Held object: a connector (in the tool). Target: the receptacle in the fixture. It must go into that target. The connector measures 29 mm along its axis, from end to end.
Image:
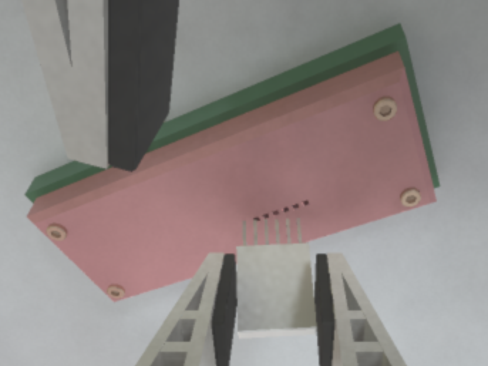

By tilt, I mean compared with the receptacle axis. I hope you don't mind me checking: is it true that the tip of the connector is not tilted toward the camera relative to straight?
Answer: No
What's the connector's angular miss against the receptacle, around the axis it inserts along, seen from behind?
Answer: 23 degrees clockwise
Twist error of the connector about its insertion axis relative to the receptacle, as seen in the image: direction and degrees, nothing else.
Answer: clockwise 23°
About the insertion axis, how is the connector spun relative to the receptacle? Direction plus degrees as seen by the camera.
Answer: CW 23°
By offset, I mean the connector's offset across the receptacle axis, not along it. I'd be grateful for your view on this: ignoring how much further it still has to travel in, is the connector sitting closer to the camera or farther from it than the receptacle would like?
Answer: farther
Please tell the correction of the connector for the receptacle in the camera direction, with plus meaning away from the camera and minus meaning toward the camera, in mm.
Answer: -0.9 mm
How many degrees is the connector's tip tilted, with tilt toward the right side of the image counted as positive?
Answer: -4°
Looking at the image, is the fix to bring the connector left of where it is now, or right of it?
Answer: The fix is to bring it right.
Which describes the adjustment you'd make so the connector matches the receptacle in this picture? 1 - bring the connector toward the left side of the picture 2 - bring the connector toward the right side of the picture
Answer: 2
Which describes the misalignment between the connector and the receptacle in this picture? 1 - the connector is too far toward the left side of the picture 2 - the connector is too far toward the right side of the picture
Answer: 1
